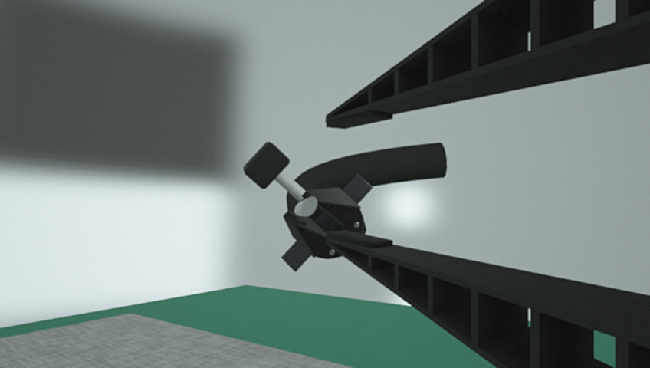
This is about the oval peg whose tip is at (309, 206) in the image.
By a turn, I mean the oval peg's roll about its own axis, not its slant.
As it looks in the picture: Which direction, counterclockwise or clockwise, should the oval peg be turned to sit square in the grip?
clockwise
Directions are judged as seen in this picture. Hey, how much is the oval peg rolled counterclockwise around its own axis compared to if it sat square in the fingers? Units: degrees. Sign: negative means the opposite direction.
10.8
